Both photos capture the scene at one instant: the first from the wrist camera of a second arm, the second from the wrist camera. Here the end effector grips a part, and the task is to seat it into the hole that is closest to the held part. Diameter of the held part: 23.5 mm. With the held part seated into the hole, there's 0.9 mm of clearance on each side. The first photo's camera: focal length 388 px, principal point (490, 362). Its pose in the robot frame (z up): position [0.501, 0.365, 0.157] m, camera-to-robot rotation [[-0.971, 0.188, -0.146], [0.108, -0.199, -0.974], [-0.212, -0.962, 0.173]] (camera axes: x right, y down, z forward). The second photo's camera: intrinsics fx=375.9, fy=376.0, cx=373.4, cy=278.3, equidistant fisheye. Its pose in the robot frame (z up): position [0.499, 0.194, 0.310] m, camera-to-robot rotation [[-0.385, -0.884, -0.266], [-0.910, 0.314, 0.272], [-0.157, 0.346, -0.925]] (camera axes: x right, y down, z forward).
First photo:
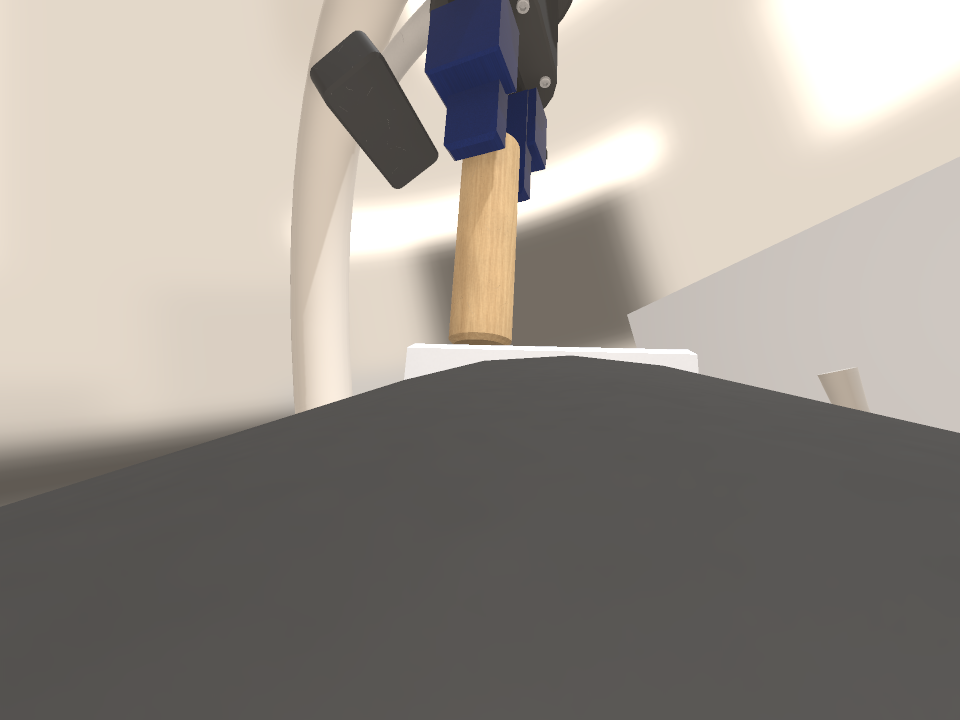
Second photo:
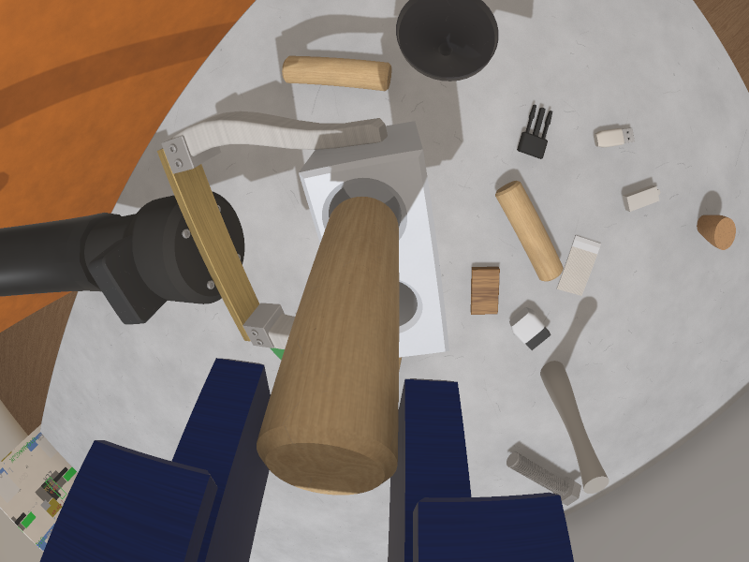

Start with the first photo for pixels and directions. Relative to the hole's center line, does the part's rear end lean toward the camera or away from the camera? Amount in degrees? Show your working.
Tip at (479, 346)
50 mm back along its center line: (487, 224)
If it were straight, that would be at (487, 224)
The difference has a component of 0.3 px toward the camera
At about 1.38 px/mm, that's 0.3 / 1.38 = 0.2 mm
Its rear end leans asin(0.2 / 50) = 0° that way
So: 0°
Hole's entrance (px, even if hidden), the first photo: (475, 356)
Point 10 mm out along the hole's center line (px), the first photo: (477, 330)
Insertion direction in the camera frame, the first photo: [-0.05, 0.98, -0.21]
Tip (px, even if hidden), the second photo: (363, 226)
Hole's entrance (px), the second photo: (364, 218)
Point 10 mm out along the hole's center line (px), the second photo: (362, 231)
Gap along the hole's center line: 3.7 mm
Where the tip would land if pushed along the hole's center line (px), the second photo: (364, 221)
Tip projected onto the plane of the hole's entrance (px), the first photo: (479, 355)
